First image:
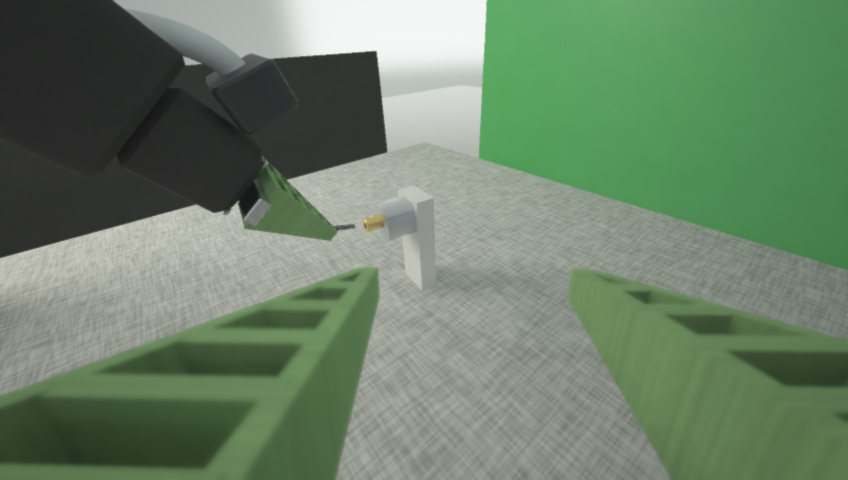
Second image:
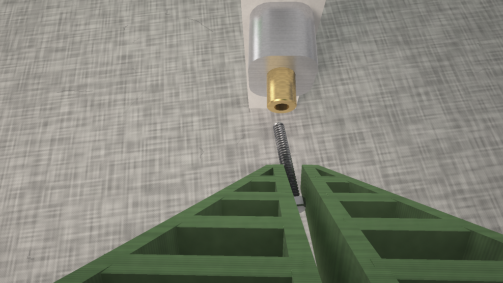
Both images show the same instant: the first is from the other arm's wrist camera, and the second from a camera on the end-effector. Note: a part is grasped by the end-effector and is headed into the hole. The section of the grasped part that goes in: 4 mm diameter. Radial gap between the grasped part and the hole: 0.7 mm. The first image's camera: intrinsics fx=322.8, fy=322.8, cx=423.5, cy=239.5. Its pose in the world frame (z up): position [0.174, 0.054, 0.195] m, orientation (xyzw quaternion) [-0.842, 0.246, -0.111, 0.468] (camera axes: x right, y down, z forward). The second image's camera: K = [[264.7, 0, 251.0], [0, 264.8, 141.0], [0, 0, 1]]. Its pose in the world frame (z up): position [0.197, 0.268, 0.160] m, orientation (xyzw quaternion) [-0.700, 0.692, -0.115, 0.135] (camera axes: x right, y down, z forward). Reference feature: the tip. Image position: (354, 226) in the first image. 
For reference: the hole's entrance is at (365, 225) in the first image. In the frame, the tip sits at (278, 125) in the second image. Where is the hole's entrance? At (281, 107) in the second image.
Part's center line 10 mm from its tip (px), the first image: (341, 227)
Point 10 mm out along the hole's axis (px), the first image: (352, 229)
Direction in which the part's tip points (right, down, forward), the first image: [0.76, -0.14, 0.63]
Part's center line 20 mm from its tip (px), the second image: (289, 177)
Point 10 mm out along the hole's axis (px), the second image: (282, 133)
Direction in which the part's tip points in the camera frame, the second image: [-0.11, -0.81, 0.58]
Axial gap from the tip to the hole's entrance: 7.8 mm
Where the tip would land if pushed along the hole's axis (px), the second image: (277, 105)
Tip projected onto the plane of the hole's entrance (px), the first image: (364, 223)
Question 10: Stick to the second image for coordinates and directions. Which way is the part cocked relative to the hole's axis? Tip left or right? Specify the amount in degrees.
Left, 8.6°
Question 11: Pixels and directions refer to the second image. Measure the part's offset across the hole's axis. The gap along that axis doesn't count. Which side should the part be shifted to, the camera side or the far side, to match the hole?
The far side, 1.6 mm.
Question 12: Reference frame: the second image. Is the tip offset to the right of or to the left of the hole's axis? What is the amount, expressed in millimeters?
Left, 1.3 mm
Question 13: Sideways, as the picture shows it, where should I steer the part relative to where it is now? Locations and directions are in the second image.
Further right
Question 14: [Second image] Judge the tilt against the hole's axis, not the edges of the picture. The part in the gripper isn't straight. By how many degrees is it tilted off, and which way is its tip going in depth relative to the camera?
14.2°, tip away from the camera
